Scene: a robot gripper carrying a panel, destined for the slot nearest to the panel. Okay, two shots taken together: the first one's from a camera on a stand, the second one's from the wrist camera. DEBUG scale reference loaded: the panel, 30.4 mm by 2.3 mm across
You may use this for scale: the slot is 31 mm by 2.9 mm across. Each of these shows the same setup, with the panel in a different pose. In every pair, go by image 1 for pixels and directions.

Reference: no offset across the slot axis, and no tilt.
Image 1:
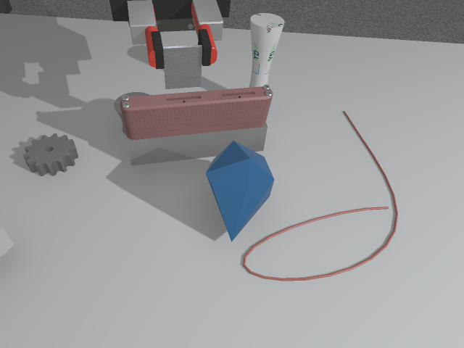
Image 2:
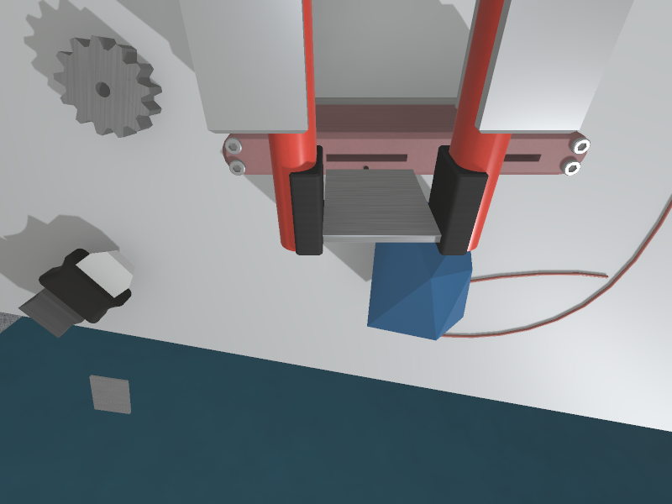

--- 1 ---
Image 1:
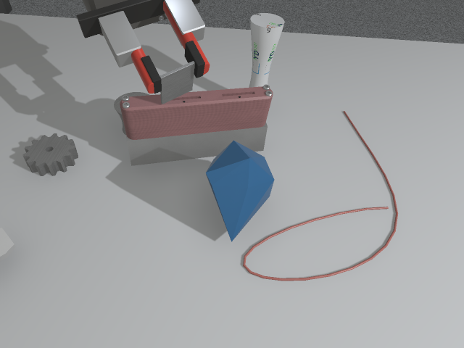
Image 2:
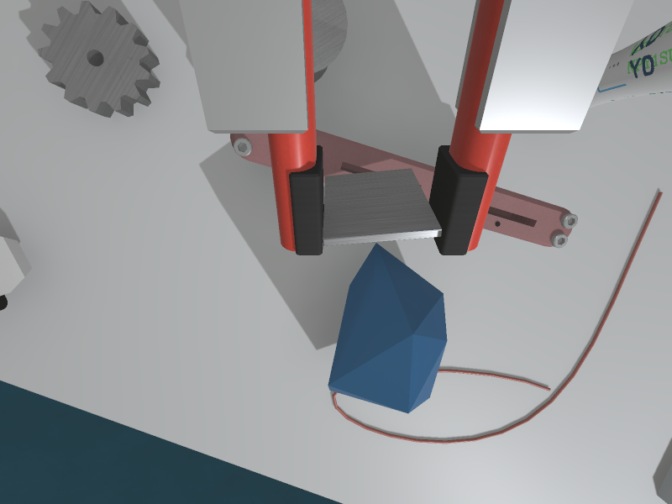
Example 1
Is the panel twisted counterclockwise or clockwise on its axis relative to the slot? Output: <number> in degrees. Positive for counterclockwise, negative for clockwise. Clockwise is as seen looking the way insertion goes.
22.7
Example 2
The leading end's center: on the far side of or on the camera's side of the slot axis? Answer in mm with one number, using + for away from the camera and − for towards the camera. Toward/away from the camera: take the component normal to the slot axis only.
-1.0
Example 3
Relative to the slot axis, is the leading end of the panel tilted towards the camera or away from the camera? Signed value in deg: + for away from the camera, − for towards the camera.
16.4
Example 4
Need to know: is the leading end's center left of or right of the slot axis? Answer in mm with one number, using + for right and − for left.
-5.8
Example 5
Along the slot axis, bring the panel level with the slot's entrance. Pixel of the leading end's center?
(176, 99)
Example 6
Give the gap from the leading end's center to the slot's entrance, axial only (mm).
3.3 mm

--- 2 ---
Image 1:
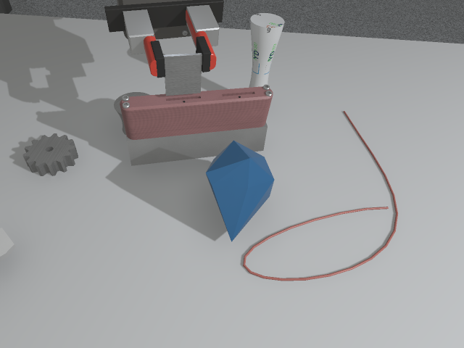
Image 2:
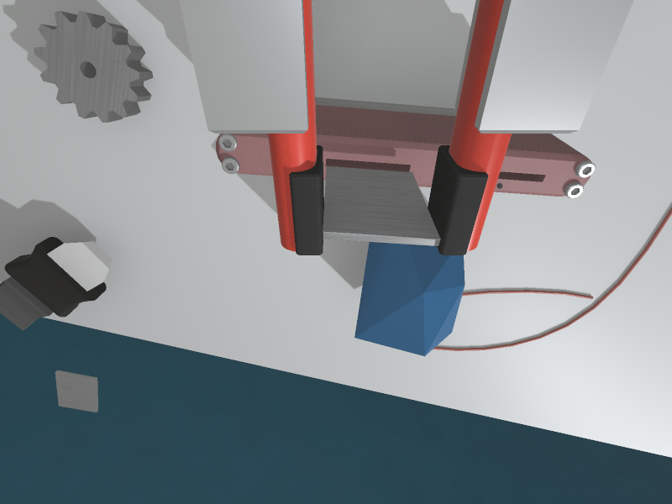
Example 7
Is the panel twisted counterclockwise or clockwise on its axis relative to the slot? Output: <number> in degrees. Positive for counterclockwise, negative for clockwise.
0.0
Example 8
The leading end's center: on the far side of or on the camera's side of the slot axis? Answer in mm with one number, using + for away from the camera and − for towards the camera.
0.0
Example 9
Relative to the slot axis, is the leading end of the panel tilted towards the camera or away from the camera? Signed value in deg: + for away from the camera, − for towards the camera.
0.1
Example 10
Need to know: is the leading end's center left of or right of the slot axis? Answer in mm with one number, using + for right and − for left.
0.0
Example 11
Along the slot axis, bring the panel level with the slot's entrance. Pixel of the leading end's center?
(183, 98)
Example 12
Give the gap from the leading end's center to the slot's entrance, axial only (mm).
5.6 mm

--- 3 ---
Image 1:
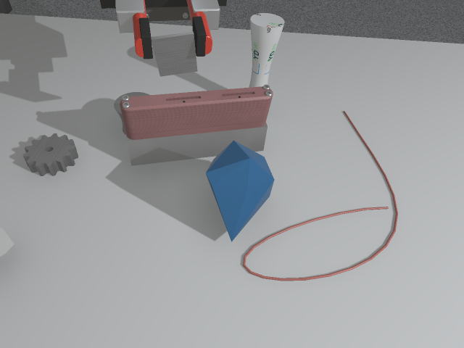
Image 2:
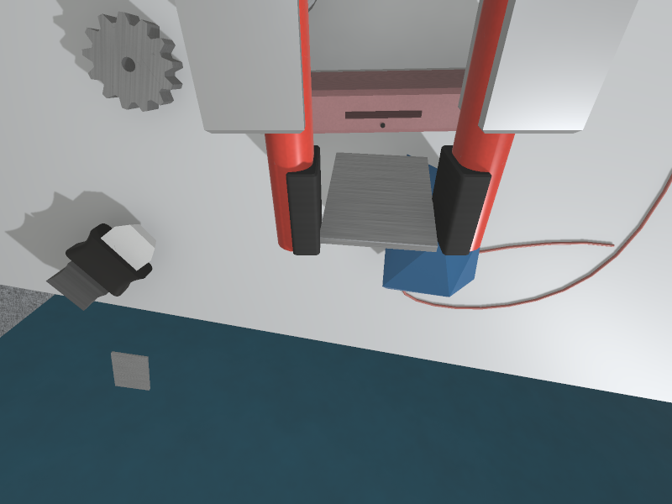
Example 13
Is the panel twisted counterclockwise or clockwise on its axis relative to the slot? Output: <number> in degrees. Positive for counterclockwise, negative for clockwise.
-1.0
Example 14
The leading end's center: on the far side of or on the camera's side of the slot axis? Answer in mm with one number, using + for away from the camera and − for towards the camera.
-5.3
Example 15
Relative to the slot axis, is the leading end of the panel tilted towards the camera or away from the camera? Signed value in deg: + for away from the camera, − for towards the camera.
11.2
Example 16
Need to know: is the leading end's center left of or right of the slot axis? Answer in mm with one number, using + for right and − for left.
-3.5
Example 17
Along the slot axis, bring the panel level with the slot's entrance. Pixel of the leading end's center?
(179, 102)
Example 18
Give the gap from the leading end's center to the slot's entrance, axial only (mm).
33.0 mm
